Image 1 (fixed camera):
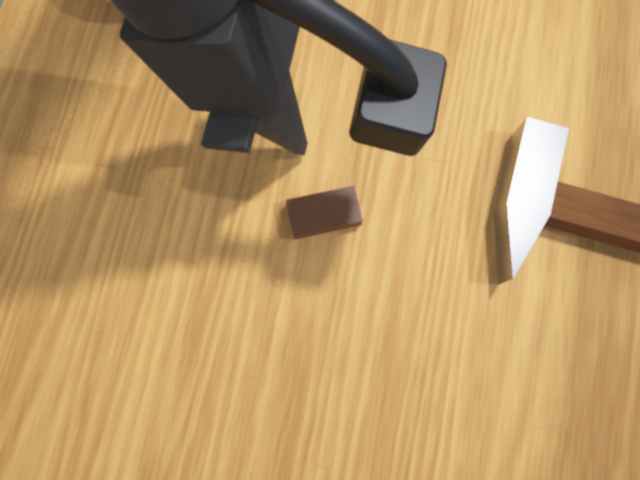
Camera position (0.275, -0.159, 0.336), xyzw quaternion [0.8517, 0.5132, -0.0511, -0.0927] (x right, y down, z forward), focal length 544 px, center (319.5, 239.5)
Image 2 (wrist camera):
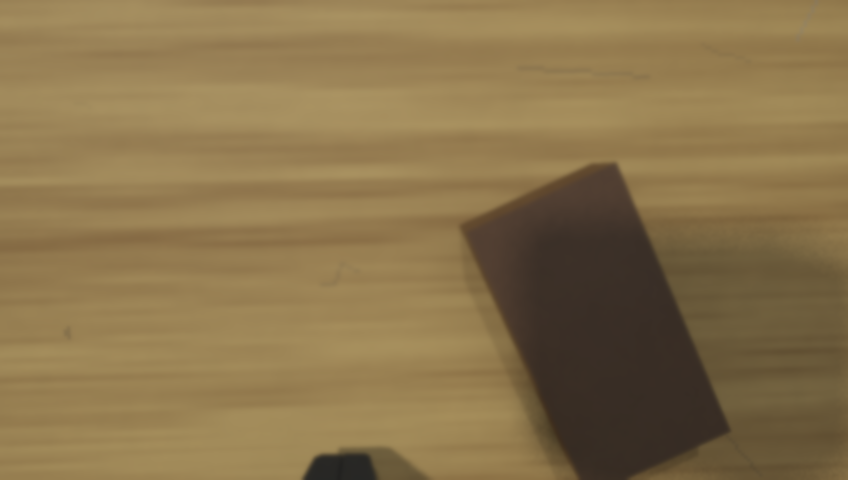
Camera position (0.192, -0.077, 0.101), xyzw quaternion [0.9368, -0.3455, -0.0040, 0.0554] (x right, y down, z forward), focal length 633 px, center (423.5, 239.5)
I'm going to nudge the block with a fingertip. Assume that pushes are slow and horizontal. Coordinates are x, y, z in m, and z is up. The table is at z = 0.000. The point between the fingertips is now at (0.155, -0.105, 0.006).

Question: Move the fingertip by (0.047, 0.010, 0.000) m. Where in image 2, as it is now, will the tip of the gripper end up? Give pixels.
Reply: (532, 225)

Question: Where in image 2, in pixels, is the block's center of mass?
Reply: (589, 324)

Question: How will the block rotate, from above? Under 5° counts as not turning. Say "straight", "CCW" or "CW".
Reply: CW

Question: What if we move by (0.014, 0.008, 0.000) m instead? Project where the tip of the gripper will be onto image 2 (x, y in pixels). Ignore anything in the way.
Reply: (379, 371)
